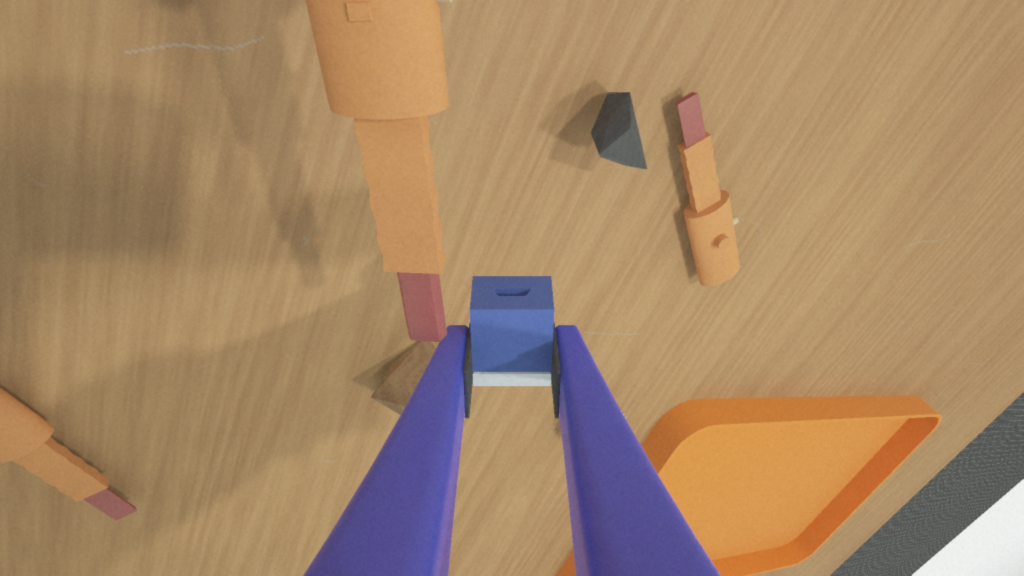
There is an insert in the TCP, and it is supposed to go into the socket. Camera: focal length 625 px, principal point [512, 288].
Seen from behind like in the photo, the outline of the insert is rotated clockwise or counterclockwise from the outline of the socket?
clockwise
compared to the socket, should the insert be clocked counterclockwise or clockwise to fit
counterclockwise
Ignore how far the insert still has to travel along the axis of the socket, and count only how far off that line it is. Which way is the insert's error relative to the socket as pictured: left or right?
Left
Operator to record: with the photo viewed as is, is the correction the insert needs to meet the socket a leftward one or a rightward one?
Rightward
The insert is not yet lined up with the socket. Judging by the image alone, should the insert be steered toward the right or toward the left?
Toward the right
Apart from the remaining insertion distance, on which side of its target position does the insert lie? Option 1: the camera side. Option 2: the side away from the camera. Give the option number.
1
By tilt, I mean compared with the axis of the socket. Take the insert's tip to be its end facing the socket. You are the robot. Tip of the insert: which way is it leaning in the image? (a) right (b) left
a
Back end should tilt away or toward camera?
away
